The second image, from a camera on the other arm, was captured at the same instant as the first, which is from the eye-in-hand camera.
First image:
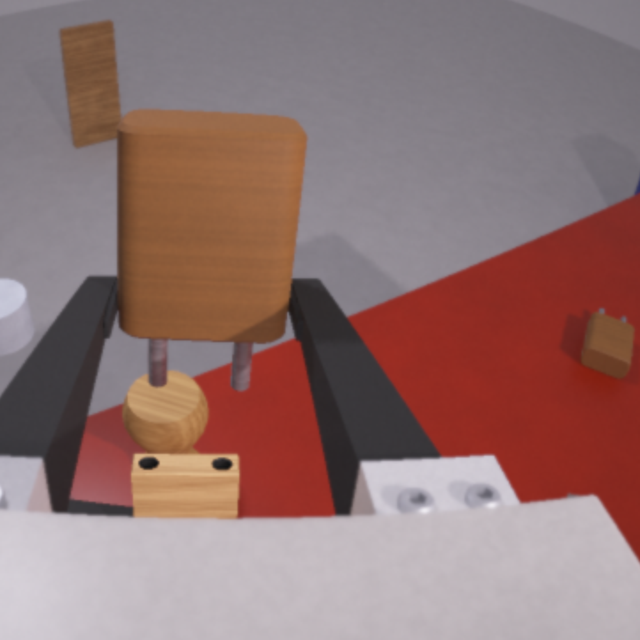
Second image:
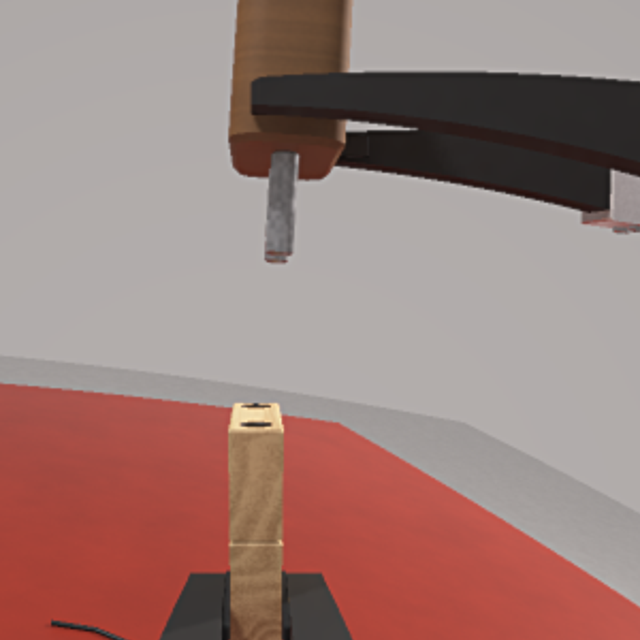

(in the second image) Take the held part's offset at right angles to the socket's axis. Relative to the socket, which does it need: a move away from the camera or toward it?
toward
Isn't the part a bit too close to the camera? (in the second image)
No
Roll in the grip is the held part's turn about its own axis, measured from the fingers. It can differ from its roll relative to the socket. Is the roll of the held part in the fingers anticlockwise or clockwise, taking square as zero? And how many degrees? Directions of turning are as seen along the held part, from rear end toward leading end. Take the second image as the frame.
0.1° clockwise
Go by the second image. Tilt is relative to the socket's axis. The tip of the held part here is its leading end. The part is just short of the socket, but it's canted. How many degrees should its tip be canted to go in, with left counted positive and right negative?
-3.3°
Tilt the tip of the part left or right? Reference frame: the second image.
Right
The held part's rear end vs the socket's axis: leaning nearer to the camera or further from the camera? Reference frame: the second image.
Further
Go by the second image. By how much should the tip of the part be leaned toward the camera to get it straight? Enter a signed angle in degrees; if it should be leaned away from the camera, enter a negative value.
-2.1°
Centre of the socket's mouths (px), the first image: [185, 463]
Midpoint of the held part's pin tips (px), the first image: [198, 385]
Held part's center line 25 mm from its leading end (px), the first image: [203, 289]
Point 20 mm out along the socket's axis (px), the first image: [184, 400]
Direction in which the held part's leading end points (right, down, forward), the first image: [-0.05, 0.88, 0.47]
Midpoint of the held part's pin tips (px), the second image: [277, 259]
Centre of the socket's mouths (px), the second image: [256, 414]
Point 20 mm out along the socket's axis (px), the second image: [256, 297]
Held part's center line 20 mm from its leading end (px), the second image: [284, 146]
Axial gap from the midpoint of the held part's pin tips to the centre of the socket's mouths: 26.6 mm
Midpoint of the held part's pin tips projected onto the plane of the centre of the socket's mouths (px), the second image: [276, 411]
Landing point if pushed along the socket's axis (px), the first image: [198, 472]
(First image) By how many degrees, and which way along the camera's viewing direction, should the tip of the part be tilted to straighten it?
3.4° toward the camera
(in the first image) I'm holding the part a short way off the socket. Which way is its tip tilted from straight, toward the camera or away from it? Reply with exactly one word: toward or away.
away
